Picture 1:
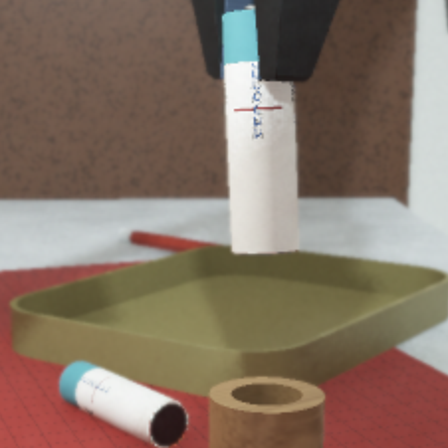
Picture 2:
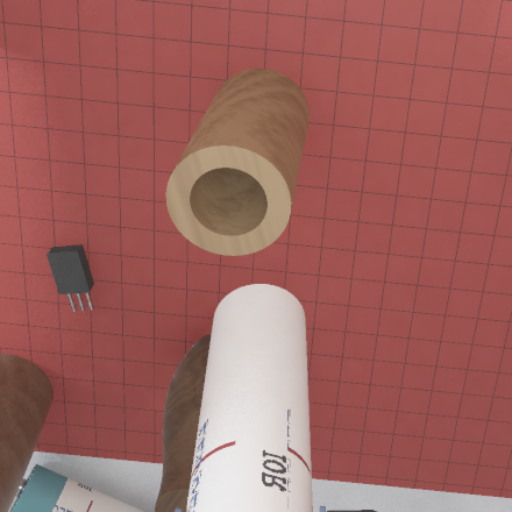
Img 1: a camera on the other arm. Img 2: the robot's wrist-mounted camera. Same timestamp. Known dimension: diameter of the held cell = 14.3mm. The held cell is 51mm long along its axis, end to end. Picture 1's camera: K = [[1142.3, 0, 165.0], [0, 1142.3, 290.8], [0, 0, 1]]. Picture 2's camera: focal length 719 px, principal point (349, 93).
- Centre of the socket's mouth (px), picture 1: (266, 394)
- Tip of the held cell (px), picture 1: (265, 251)
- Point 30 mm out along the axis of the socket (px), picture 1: (269, 253)
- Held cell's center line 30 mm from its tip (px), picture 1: (260, 109)
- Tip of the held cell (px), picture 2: (259, 320)
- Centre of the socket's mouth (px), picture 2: (228, 202)
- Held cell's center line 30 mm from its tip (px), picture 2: (251, 486)
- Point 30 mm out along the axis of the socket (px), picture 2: (191, 301)
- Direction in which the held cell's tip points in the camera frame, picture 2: [-0.08, -0.36, 0.93]
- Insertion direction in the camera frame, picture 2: [0.03, -0.36, 0.93]
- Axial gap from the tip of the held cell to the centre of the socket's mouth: 28 mm
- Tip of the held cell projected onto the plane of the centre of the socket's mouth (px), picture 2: (281, 224)
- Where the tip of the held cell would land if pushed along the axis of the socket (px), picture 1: (263, 378)
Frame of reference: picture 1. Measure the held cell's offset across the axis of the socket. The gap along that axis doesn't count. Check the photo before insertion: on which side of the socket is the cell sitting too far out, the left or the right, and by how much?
The left, 1 mm
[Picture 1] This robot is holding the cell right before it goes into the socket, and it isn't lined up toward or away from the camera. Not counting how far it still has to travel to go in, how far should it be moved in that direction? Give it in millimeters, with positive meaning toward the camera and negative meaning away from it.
+11 mm
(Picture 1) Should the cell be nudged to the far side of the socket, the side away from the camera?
No
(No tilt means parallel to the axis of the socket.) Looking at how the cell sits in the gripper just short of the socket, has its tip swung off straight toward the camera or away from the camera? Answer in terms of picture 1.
Its tip has swung 6° toward the camera.
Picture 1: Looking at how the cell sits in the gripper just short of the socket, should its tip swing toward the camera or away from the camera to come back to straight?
Its tip should swing 6° away from the camera.
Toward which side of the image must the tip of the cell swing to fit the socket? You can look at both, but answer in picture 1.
Left
